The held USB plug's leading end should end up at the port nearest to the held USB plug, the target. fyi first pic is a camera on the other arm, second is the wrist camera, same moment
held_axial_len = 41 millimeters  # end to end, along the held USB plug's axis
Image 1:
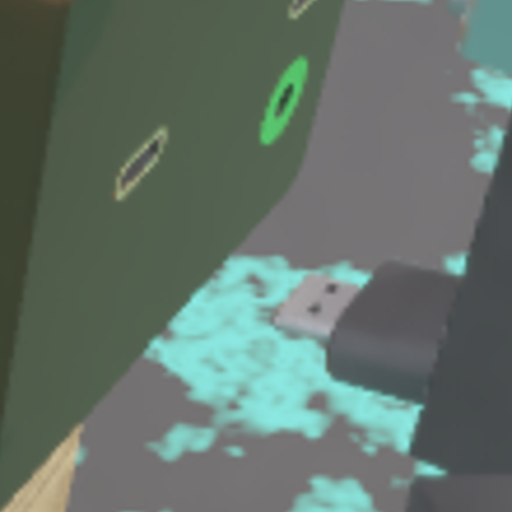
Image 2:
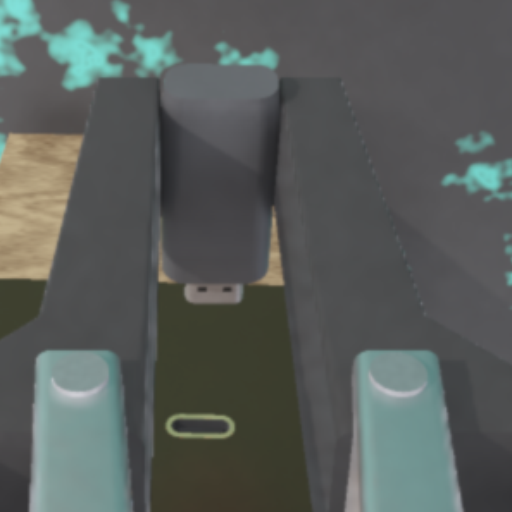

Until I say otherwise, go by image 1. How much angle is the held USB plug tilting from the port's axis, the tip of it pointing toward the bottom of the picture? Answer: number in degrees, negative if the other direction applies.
+8
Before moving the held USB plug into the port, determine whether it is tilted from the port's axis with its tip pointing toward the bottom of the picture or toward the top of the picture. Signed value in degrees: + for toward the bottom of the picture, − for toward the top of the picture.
+8
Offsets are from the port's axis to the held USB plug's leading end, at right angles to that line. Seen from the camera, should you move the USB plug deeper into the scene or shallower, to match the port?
Shallower
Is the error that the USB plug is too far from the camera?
Yes
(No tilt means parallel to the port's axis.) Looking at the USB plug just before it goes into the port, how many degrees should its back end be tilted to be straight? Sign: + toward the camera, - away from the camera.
-7°
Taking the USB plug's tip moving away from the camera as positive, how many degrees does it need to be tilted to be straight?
-7°
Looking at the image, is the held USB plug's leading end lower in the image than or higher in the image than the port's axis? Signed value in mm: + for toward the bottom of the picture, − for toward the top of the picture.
+6.6
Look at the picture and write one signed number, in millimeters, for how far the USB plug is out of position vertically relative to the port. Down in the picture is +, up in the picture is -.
+6.6 mm
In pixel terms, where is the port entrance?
(140, 163)
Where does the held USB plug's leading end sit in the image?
(291, 300)
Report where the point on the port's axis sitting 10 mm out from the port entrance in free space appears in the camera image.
(231, 200)
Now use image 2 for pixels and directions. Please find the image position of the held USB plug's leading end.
(214, 297)
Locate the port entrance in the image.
(200, 426)
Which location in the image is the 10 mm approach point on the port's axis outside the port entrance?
(200, 376)
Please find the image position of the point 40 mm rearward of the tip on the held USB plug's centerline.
(221, 85)
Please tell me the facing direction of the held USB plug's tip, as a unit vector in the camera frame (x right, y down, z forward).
[0.00, 0.76, 0.66]
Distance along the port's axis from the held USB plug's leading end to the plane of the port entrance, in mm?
18.9 mm
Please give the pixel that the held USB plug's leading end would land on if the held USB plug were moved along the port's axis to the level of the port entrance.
(212, 392)
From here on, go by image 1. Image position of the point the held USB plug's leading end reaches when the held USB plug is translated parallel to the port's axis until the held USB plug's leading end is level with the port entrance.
(121, 228)
